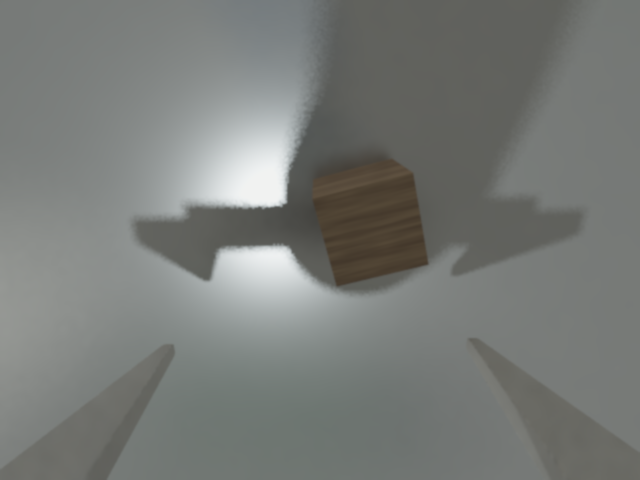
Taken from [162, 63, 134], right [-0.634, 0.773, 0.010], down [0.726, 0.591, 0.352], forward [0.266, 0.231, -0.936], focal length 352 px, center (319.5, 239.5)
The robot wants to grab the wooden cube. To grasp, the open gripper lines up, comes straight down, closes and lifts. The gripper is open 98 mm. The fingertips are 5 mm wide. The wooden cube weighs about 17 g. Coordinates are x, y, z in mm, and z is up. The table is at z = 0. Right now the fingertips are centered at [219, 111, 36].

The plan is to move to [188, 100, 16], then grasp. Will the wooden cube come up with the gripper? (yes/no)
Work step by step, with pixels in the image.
Open fingertips: [213, 240] and [487, 235]
Their height above the table: 16 mm
Way in: clear.
The fingers overlap it by 15 mm from their tips.
Width at the pads: 30 mm
Once gripped, the pads press on it about 5° from head-on.
Weight: about 17 g
Center of mass: [366, 218], 7 mm horizontally from the middle of where it's gripped
The pads can hold that.
Answer: yes

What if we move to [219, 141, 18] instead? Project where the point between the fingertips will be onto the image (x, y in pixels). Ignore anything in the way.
[376, 354]

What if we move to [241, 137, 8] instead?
[333, 367]

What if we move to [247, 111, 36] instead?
[270, 396]

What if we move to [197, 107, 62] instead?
[366, 343]

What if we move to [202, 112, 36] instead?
[357, 312]
